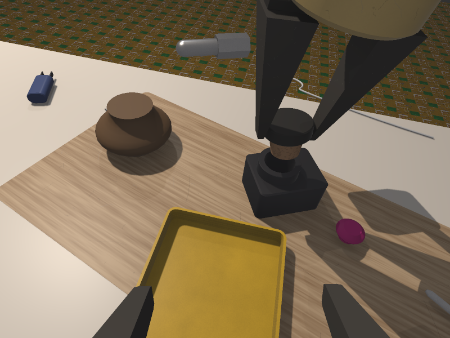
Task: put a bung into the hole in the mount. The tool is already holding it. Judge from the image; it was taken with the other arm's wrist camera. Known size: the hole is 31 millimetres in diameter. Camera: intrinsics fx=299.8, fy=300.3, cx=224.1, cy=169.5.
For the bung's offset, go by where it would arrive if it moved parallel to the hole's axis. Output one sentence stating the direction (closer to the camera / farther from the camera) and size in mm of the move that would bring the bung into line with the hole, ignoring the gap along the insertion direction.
Move it 8.3 mm farther from the camera.
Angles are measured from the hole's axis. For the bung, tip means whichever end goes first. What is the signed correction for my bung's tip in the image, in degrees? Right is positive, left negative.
-8°
